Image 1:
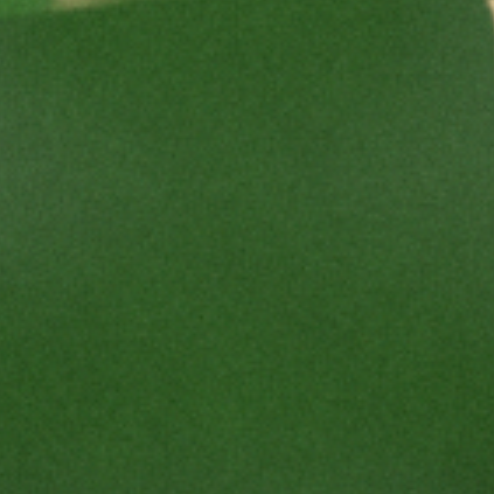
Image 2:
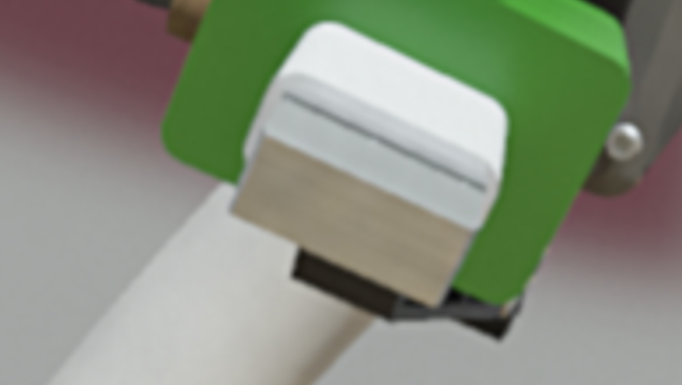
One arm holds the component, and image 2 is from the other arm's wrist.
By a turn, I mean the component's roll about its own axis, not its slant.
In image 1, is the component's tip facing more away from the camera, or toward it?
Away
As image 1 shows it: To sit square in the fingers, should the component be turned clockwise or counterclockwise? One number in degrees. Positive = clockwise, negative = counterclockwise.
+7.4
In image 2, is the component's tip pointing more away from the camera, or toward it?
Toward
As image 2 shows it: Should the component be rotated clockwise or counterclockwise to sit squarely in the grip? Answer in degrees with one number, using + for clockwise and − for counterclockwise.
-7.4
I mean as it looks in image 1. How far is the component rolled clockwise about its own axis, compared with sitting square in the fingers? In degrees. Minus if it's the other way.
-7.4
